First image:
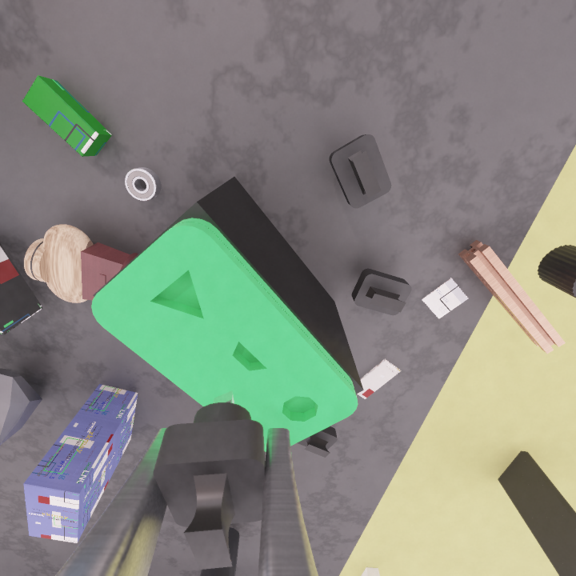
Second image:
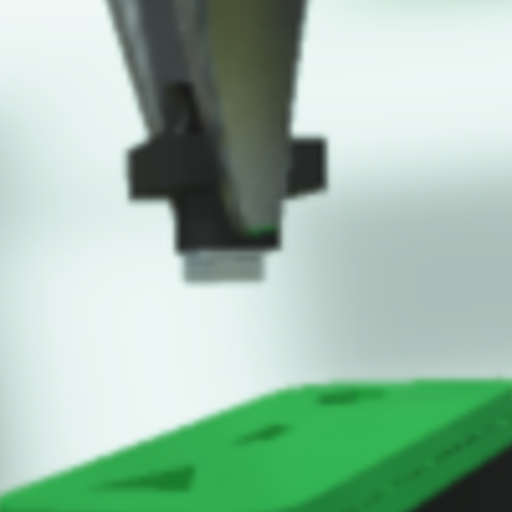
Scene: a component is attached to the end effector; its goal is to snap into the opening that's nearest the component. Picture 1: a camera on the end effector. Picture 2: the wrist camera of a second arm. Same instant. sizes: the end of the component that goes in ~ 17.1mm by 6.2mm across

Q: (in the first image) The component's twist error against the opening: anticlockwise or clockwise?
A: The twist error is clockwise.
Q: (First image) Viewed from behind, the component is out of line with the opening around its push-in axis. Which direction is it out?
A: Clockwise
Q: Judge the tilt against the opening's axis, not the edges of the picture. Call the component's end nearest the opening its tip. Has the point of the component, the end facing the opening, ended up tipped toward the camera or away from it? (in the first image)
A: Toward the camera
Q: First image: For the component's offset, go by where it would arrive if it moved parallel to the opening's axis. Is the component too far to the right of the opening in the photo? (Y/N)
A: N
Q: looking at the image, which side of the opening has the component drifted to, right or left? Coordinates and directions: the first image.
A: left
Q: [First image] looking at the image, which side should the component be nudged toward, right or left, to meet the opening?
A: right
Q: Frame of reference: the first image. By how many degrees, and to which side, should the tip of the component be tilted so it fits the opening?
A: 5° to the right
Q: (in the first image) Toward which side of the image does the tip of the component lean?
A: Left
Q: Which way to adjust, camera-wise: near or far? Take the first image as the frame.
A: Far.
